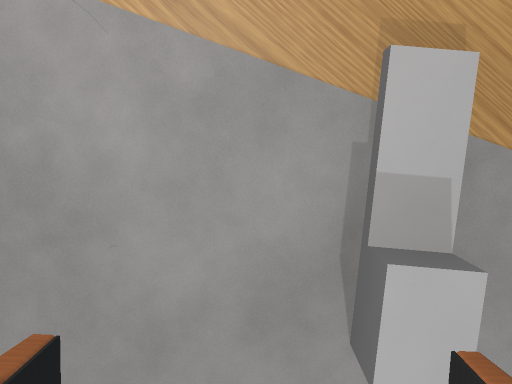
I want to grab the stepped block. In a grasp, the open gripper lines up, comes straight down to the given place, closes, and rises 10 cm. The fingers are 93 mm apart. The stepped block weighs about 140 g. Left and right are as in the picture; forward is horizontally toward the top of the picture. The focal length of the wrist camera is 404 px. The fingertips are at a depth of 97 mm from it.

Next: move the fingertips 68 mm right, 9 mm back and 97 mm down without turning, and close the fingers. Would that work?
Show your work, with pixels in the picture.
Open fingertips: (303, 278) and (497, 285)
Their height above the table: 20 mm
Way in: clear.
The fingers overlap it by 24 mm from their tips.
Width at the pads: 43 mm
Once gripped, the pads press on it head-on.
Weight: about 140 g
Center of mass: (412, 259), 10 mm horizontally from the middle of where it's gripped
The pads can hold that.
Answer: Yes

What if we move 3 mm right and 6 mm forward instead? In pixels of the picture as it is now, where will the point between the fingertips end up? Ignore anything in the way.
(264, 349)

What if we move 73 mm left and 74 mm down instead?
(86, 276)

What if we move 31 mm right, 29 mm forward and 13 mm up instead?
(408, 271)

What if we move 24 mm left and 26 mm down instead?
(176, 326)

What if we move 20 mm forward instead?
(253, 292)

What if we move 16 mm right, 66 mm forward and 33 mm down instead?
(307, 108)

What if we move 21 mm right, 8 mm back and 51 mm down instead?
(312, 317)
